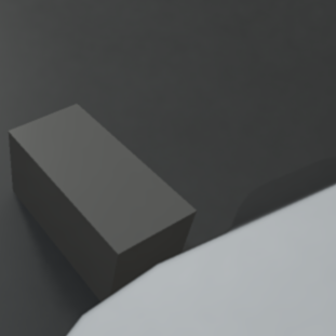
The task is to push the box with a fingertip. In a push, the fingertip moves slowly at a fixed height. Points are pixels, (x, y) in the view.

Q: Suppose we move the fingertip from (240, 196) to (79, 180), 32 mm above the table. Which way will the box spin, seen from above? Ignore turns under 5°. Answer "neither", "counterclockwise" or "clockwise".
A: clockwise
